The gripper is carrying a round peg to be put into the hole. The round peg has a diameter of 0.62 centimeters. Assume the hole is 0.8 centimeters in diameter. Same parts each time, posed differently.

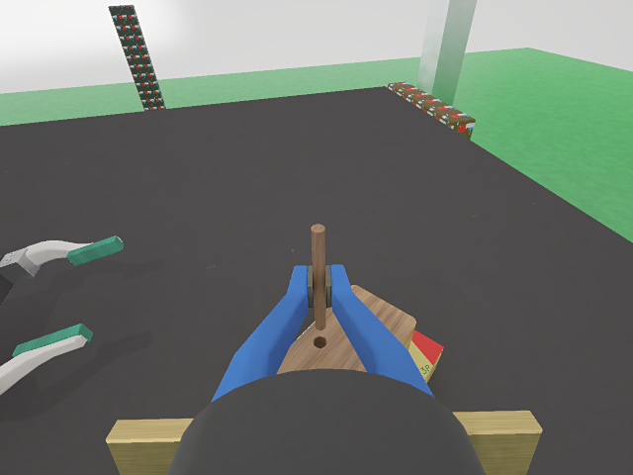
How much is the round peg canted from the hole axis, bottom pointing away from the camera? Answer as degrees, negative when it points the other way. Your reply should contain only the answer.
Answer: 0

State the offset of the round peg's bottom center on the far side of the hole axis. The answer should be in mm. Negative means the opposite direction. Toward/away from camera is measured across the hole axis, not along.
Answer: -0.5

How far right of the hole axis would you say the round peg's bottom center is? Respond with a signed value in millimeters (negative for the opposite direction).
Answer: 0.5
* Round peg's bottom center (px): (320, 325)
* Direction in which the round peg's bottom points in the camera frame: [0.02, 0.77, 0.64]

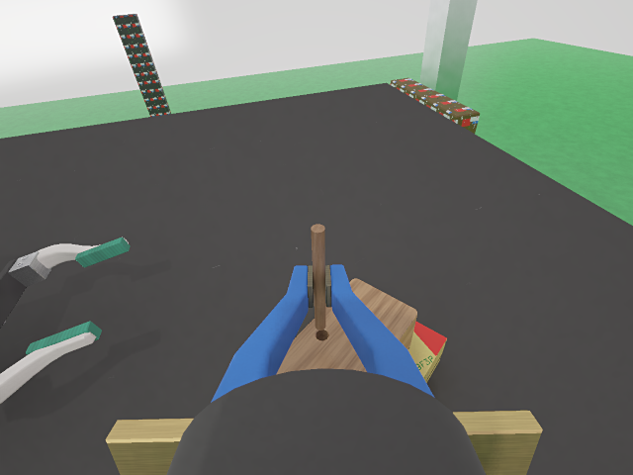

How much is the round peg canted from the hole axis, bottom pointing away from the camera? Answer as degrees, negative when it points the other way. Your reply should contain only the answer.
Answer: 0

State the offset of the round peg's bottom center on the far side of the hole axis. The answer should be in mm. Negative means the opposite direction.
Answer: -5.0

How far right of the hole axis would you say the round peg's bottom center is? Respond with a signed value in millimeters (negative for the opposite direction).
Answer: -0.5
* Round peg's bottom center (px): (320, 325)
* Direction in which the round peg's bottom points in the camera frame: [0.02, 0.77, 0.64]

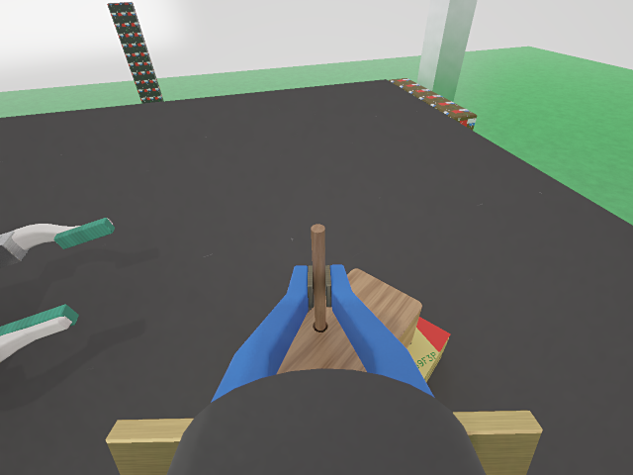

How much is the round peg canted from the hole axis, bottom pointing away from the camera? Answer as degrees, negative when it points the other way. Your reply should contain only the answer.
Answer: 0

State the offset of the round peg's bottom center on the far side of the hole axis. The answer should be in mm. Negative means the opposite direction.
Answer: 0.0

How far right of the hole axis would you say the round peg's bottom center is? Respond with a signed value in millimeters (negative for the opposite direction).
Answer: 0.0
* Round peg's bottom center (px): (320, 325)
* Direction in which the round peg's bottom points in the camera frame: [0.02, 0.77, 0.64]

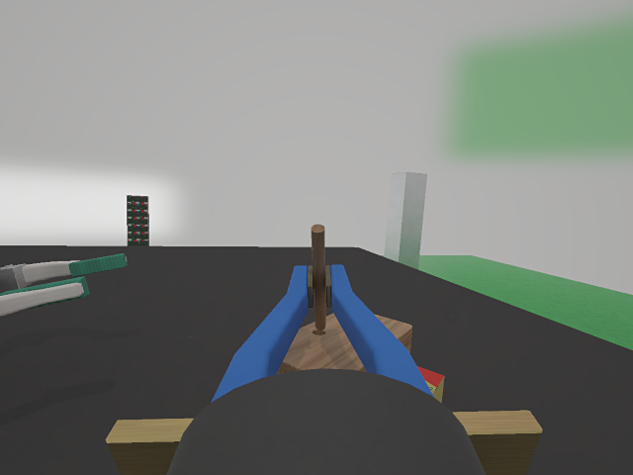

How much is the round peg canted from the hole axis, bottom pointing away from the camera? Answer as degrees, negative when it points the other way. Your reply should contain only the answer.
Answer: 33

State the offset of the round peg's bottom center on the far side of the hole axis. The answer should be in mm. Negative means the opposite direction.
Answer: -5.6

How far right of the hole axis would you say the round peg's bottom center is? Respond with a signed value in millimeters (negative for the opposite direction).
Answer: 0.5
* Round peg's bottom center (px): (320, 325)
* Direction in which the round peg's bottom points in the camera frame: [0.02, 0.77, 0.64]

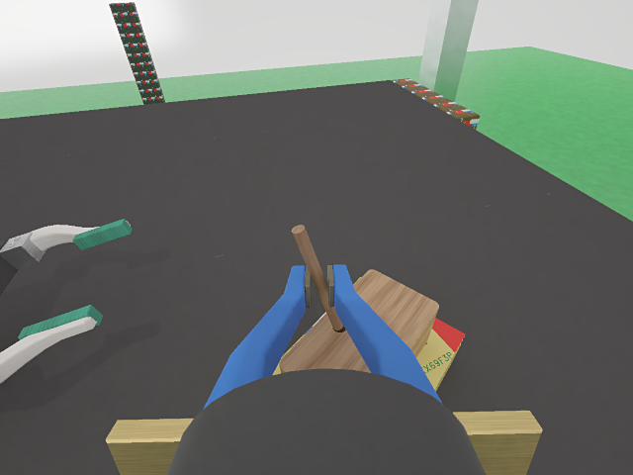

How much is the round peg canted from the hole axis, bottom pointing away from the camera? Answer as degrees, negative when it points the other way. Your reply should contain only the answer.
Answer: -1

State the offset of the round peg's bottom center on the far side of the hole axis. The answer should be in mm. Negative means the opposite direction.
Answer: -2.5

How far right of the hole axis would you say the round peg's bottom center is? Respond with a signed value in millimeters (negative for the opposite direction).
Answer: -0.9
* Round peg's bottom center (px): (338, 325)
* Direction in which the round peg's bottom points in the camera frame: [0.29, 0.76, 0.59]

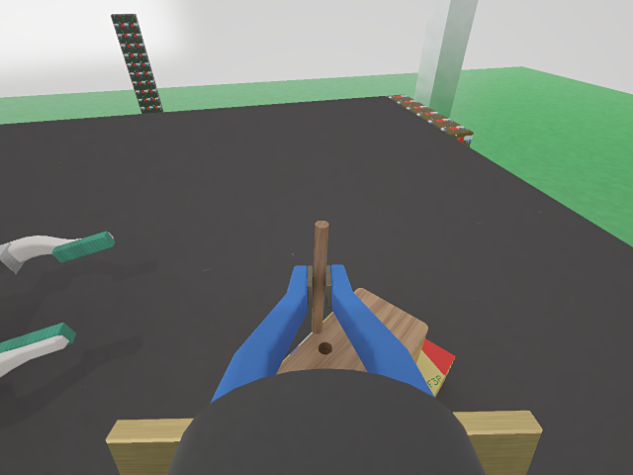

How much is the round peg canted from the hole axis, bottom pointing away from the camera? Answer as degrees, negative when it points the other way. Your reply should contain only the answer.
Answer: -3

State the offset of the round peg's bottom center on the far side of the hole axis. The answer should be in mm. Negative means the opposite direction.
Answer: 7.2

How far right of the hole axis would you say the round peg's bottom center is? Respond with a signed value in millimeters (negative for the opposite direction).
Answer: -4.8
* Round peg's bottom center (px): (316, 329)
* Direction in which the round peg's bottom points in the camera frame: [-0.03, 0.82, 0.57]

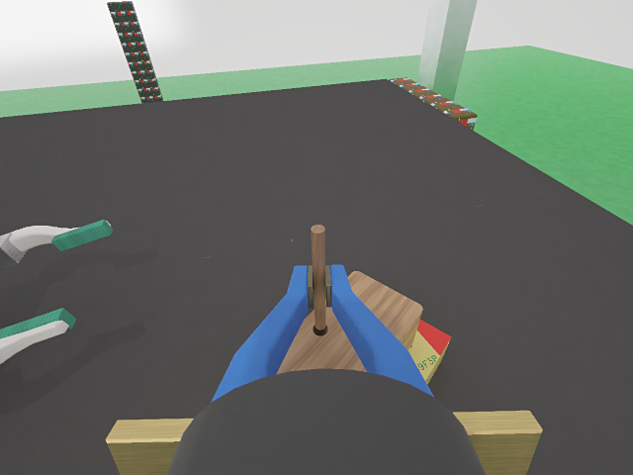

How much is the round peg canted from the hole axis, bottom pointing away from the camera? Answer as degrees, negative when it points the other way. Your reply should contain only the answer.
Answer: 0

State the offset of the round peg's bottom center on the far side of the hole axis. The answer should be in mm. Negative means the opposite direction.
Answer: 2.6

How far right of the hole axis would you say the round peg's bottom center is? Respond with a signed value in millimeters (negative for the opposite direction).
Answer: 0.2
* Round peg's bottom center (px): (320, 325)
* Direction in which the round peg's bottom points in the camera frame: [0.02, 0.76, 0.64]

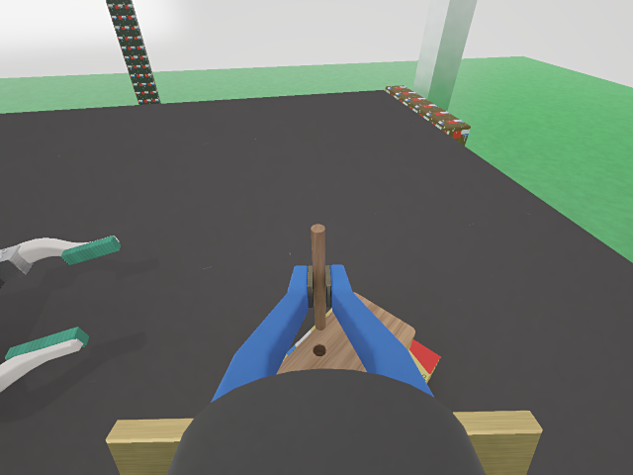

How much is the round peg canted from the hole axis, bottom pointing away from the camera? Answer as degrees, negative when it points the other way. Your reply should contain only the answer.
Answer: 0

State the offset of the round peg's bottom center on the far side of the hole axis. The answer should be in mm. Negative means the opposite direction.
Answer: 3.1

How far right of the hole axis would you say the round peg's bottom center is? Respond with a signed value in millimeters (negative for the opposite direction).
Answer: -0.2
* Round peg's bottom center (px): (320, 325)
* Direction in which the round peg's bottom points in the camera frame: [0.02, 0.77, 0.64]
